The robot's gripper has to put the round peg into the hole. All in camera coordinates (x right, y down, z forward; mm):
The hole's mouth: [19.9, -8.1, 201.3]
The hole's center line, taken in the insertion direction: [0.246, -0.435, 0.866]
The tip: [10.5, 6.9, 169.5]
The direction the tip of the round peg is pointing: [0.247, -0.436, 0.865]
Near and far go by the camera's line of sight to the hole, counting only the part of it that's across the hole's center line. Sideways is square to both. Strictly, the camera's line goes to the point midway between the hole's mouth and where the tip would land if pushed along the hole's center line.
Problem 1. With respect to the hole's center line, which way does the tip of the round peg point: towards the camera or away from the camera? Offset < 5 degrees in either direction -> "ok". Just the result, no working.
ok
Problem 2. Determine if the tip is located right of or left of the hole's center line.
Left
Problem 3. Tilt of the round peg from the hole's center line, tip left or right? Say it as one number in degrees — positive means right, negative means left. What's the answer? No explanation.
0
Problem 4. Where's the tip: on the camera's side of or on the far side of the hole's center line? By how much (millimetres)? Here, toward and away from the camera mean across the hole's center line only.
Camera's side, 0.7 mm
